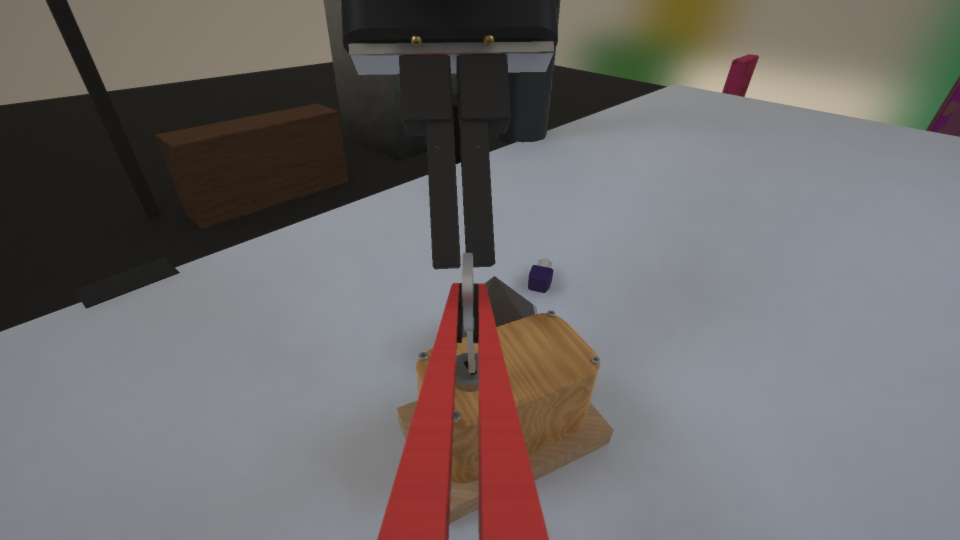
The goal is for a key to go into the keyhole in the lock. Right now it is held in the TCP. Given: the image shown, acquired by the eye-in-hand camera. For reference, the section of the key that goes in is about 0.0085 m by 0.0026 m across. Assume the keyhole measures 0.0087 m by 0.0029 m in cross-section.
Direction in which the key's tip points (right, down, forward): [0.01, 0.80, 0.60]
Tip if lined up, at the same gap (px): (470, 367)
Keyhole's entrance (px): (470, 367)
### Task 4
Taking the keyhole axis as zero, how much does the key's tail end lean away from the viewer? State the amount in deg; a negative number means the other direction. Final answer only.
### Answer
-1
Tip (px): (472, 370)
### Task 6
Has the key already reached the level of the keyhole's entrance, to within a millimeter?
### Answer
Yes
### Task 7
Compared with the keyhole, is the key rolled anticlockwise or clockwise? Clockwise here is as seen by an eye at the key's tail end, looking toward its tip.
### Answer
Clockwise
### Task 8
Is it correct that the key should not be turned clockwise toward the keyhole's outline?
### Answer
Yes
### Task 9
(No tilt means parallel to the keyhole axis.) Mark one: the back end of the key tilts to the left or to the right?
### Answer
left
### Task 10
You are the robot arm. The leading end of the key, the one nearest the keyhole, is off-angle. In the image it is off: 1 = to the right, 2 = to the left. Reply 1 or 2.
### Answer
1
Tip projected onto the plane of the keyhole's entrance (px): (472, 370)
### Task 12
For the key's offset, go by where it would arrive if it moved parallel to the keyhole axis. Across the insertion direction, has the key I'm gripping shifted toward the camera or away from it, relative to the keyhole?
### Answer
It has shifted toward the camera.
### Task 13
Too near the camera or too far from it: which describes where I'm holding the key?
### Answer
Too near the camera.
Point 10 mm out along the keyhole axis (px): (470, 351)
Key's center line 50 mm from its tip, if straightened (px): (474, 280)
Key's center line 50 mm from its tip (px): (468, 281)
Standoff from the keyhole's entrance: 0 mm
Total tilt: 3°
